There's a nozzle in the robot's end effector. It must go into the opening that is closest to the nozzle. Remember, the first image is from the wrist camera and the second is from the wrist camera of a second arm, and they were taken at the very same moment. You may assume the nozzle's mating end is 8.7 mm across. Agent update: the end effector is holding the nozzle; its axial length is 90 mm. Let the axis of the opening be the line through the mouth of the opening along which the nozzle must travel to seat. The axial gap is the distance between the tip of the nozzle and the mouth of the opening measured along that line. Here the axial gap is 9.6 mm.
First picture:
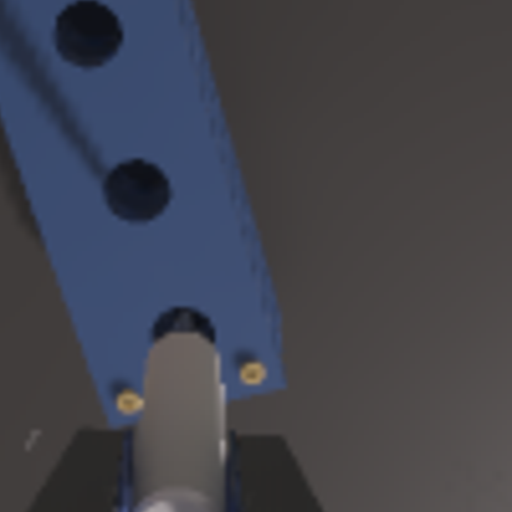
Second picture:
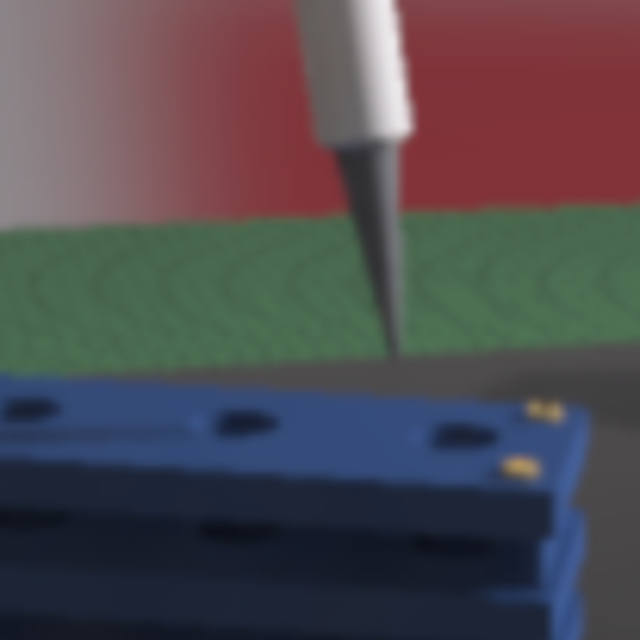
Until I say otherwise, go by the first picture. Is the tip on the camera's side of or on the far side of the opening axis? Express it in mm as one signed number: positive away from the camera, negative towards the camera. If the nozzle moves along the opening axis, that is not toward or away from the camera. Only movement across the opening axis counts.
-9

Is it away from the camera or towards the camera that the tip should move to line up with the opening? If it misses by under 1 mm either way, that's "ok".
away

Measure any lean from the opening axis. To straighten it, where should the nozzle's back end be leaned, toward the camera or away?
It should be leaned away from the camera.
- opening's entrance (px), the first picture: (183, 336)
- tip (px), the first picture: (185, 314)
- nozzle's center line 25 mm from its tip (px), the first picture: (183, 359)
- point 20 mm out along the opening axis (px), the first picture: (179, 386)
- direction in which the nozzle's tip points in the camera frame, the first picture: [-0.01, -0.24, 0.97]
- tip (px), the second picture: (395, 357)
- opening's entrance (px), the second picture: (456, 436)
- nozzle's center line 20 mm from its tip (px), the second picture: (373, 206)
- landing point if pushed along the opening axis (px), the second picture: (397, 425)
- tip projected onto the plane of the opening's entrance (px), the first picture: (186, 292)
